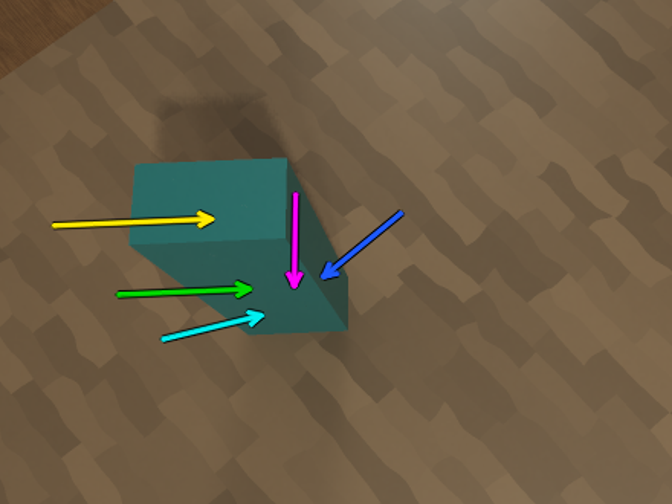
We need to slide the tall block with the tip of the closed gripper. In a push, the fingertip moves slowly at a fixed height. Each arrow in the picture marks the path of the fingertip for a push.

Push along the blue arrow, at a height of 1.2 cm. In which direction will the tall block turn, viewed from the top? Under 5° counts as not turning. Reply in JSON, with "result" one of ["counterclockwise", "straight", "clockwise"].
{"result": "clockwise"}
